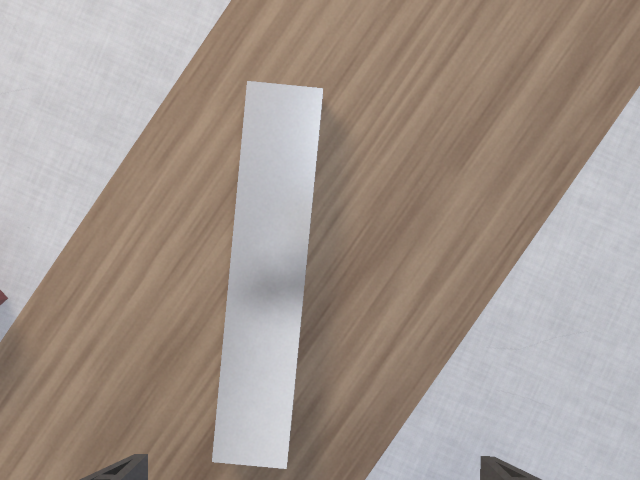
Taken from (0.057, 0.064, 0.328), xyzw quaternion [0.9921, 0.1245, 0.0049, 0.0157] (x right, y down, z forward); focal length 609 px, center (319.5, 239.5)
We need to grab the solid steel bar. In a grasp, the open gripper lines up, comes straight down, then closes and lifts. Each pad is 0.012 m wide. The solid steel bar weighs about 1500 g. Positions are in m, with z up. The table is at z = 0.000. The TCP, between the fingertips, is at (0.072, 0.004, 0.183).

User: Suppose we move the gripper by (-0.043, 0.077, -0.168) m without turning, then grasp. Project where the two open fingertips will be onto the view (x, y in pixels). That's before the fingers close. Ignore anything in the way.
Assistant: (193, 174) and (350, 175)

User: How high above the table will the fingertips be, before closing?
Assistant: 0.015 m

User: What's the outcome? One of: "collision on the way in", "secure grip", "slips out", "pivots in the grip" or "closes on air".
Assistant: pivots in the grip

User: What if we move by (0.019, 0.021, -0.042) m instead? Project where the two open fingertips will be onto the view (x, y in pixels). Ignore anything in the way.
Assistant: (261, 370) and (520, 371)

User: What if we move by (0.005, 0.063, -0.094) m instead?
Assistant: (263, 226) and (467, 228)
